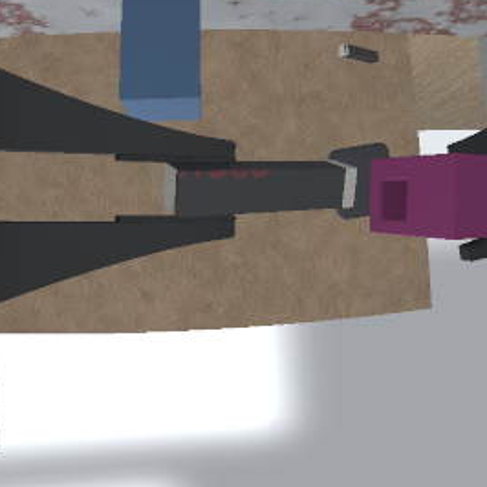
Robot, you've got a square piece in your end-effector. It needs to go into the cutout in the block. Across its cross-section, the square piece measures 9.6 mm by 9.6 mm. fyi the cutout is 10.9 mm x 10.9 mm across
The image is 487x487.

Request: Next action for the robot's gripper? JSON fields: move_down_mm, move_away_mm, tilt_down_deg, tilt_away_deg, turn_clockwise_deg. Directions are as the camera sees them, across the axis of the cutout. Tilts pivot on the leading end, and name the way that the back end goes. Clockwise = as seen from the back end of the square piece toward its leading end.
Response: {"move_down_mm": 4.1, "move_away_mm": 6.9, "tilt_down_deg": -3, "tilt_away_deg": 0, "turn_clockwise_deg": -13}

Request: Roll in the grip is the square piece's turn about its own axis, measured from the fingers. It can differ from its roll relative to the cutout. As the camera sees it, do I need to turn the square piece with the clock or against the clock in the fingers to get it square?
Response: against

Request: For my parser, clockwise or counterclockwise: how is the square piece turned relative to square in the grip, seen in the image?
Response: clockwise

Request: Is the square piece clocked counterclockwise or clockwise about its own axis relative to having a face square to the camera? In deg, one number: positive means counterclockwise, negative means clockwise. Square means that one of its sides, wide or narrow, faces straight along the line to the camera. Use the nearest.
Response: -14

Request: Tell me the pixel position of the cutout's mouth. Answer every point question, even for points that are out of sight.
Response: (392, 199)

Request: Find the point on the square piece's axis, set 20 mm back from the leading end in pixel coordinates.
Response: (271, 185)

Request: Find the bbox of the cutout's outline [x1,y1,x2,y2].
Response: [380, 179, 405, 220]

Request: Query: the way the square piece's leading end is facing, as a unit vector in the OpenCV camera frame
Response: [0.86, -0.01, 0.51]

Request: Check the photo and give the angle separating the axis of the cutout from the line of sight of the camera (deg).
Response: 50

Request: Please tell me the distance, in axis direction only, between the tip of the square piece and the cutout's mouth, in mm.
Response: 21.6

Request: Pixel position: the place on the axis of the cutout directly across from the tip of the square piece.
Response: (328, 199)
